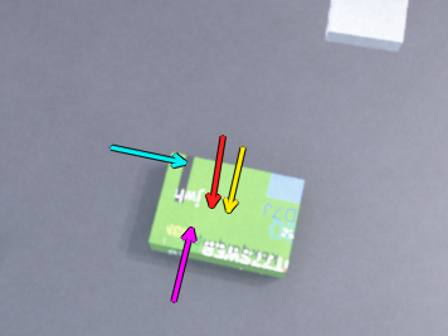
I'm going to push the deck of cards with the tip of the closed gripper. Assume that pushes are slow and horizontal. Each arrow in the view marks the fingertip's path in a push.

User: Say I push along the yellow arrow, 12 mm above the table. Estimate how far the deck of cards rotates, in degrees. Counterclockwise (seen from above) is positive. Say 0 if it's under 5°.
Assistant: 0
